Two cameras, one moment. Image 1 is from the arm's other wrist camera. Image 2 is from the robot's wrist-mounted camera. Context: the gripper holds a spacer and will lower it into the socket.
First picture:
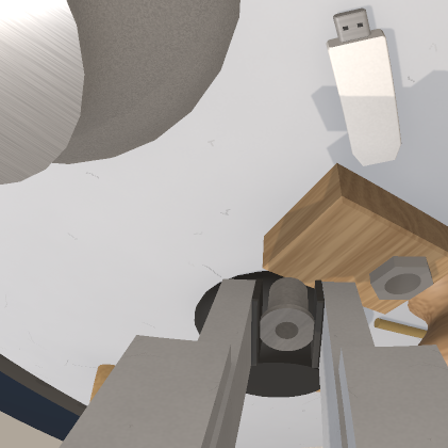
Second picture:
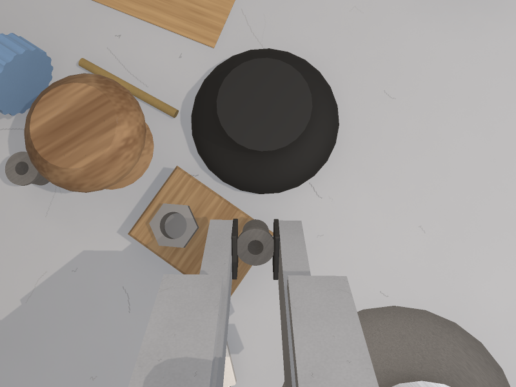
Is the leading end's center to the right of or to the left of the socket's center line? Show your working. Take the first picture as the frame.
Leading end at [288, 292], socket at [402, 284]
Gap along the axis ≈ 4.4 mm
Pushed straight in, it lands at [288, 282]
Its miss has a component of 114.2 px to the left
Scale that way ≈ 2.9 px/mm
Offset = 114.2 / 2.9 = 39.4 mm
Answer: Left
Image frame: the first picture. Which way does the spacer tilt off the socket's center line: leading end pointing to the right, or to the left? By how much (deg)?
2° left
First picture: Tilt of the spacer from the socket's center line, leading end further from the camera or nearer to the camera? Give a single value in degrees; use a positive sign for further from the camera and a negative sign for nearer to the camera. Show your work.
Leading end at [288, 292]
10 mm back along its center line: [287, 311]
If it were straight, that would be at [288, 319]
The difference has a component of 5.7 px nearer to the camera
At about 1.58 px/mm, that's 5.7 / 1.58 = 3.6 mm
Its back end leans asin(3.6 / 10) = 21° that way, so its leading end points further from the camera
Answer: 21
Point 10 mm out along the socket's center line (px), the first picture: [407, 309]
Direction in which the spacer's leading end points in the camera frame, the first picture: [0.15, -0.37, 0.92]
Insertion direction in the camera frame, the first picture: [0.09, -0.69, 0.72]
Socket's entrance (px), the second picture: [173, 225]
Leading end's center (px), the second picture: [255, 232]
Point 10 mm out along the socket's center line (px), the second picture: [168, 224]
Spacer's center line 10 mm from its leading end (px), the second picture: [255, 239]
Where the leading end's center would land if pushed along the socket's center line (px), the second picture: [255, 232]
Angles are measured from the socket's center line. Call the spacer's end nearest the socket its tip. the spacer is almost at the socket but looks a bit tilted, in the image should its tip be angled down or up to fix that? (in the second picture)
its tip should be angled down.
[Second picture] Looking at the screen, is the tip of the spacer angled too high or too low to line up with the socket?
Too high
